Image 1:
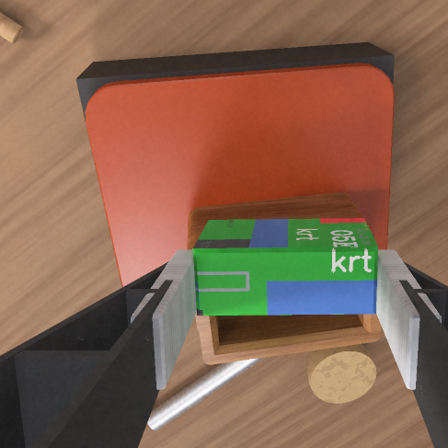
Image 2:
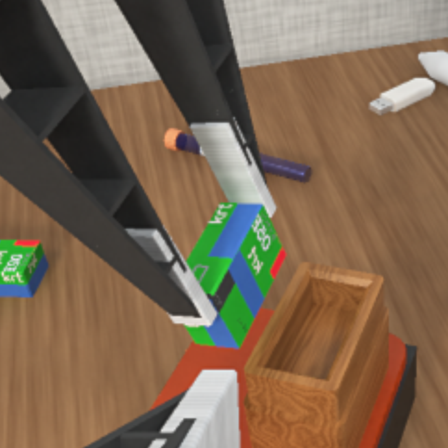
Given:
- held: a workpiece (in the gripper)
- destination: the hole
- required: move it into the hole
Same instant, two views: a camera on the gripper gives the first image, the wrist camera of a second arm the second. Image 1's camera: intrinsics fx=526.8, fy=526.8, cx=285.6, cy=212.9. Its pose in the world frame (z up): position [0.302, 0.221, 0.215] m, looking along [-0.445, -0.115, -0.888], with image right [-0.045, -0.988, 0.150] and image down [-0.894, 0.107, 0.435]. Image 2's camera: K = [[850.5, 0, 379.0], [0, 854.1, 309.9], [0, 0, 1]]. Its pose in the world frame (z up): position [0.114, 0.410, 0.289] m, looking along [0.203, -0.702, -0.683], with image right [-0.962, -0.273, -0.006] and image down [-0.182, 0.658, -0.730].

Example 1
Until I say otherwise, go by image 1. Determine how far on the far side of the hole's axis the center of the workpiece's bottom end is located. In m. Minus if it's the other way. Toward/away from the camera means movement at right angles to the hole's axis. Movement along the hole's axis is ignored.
-0.0273
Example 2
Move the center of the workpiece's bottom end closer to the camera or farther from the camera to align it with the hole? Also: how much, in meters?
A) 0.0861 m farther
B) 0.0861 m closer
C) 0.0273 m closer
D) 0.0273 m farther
D
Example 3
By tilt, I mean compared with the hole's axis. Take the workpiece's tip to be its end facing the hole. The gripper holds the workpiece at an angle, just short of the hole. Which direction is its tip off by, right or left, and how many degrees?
Right, 6 degrees
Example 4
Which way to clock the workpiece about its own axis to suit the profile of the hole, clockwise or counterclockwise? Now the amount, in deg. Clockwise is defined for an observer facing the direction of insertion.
counterclockwise, 3 deg
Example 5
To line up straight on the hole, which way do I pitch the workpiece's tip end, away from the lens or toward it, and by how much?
Toward the lens, 13°
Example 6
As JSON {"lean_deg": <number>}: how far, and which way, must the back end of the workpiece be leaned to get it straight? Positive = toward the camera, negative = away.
{"lean_deg": -13}
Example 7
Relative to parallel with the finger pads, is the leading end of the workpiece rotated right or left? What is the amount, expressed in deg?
right, 1 deg
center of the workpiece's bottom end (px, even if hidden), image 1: x=286, y=247
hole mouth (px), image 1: x=292, y=312
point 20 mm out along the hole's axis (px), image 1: x=303, y=354
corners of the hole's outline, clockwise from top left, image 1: x=212, y=293, x=366, y=274, x=364, y=330, x=219, y=349
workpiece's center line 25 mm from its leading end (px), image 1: x=285, y=279
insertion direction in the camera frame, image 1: [-0.15, -0.43, 0.89]
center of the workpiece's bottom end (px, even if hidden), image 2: x=243, y=299
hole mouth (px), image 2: x=317, y=321
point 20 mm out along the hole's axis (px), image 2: x=314, y=279
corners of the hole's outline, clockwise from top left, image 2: x=310, y=273, x=366, y=283, x=325, y=376, x=263, y=363
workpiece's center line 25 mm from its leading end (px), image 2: x=217, y=251
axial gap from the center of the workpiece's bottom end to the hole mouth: 0.0050 m
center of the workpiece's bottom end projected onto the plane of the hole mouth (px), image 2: x=245, y=309
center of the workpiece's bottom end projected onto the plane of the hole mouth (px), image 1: x=284, y=239
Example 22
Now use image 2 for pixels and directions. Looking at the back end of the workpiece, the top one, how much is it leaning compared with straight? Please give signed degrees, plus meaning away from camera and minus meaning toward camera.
-3°
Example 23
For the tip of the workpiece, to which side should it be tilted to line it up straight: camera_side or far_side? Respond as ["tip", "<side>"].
["tip", "camera_side"]
